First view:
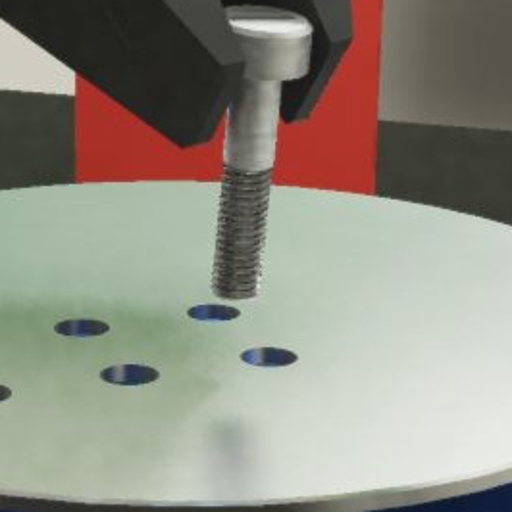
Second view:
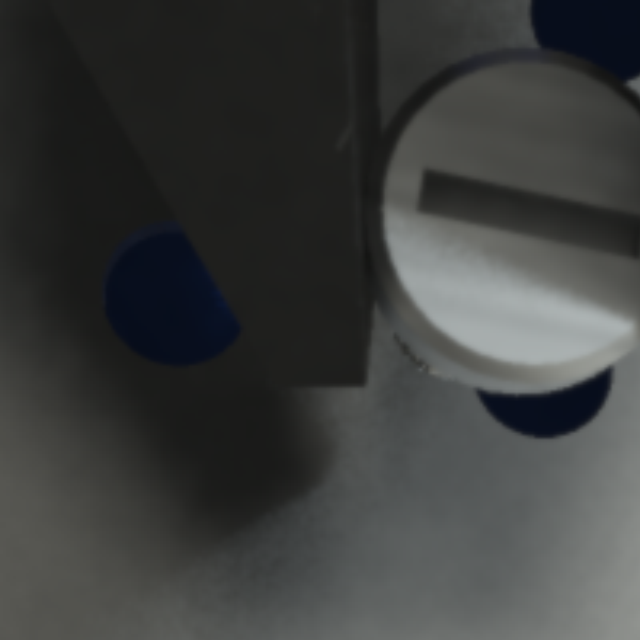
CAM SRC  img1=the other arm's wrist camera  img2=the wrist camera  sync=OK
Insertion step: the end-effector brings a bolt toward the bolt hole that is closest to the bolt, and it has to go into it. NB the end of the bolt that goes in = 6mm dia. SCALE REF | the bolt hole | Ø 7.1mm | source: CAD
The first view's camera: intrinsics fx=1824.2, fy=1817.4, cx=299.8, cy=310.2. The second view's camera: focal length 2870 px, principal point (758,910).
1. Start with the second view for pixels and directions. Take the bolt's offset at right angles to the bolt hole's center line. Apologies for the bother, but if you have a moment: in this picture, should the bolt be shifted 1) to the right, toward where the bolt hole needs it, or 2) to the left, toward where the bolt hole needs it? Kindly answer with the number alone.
1
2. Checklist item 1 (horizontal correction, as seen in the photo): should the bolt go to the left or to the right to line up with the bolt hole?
Right
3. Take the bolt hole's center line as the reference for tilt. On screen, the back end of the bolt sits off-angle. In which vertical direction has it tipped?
Down
